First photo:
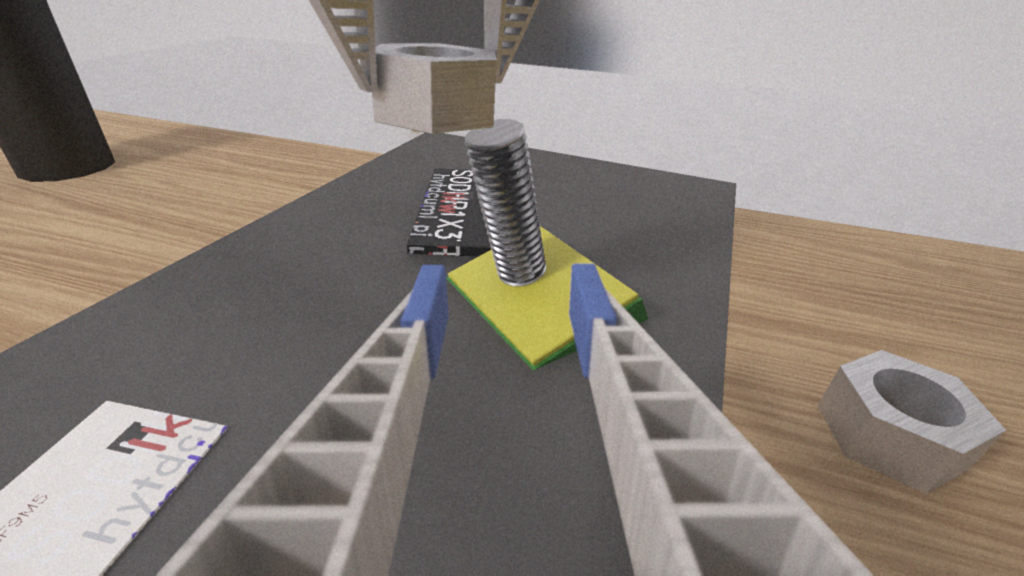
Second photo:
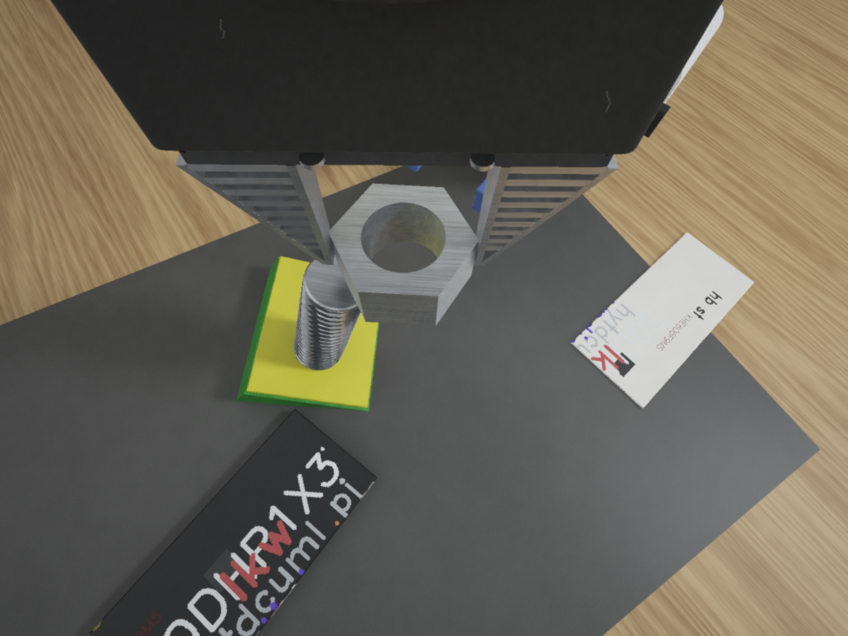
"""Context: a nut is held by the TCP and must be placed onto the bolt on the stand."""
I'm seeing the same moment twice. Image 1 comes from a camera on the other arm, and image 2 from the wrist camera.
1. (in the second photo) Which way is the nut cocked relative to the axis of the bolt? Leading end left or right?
Right
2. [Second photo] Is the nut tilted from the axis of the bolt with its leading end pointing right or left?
Right
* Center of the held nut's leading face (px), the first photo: [436, 116]
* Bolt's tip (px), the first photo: [494, 131]
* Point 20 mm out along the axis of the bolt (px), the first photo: [483, 78]
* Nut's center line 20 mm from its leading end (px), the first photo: [435, 52]
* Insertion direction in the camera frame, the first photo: [0.17, 0.73, 0.66]
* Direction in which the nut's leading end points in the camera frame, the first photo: [-0.06, 0.84, 0.54]
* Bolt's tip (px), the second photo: [337, 280]
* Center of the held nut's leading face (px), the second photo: [405, 272]
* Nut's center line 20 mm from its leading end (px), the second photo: [403, 237]
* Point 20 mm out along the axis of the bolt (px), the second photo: [345, 249]
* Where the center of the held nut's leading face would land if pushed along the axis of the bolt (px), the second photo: [394, 291]
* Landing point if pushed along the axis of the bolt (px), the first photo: [447, 153]
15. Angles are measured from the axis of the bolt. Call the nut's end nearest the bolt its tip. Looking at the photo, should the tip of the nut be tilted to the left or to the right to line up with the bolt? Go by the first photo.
To the right.
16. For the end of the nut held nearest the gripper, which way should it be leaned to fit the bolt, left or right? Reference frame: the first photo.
left
